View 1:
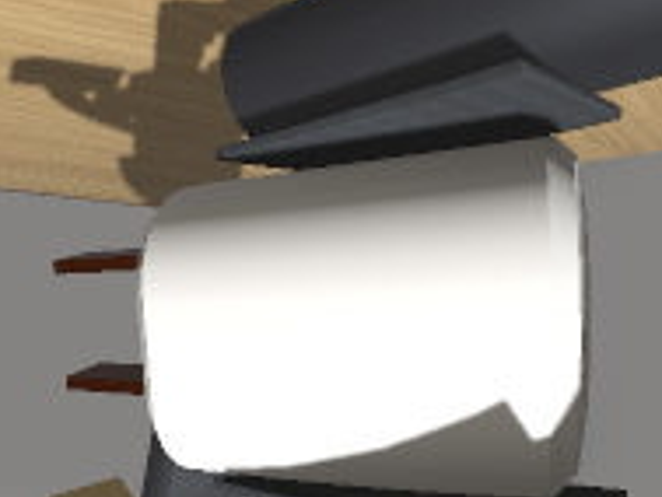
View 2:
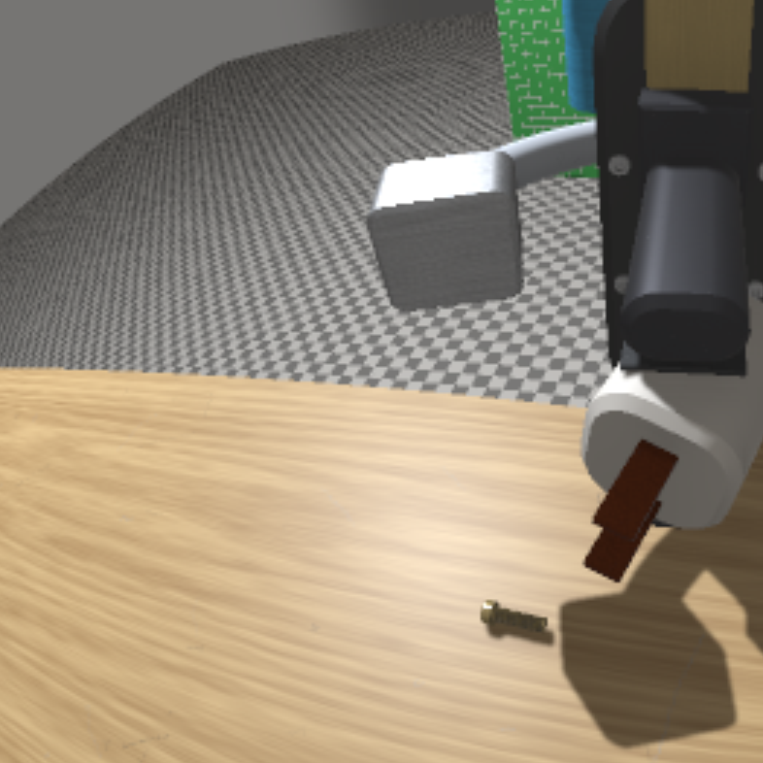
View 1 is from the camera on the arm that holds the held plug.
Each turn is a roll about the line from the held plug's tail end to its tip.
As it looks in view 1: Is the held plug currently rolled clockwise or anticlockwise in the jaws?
anticlockwise

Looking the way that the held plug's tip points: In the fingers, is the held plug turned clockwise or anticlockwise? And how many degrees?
11.9 degrees anticlockwise

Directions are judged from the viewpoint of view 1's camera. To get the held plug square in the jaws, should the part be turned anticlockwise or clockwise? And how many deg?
11.9 degrees clockwise
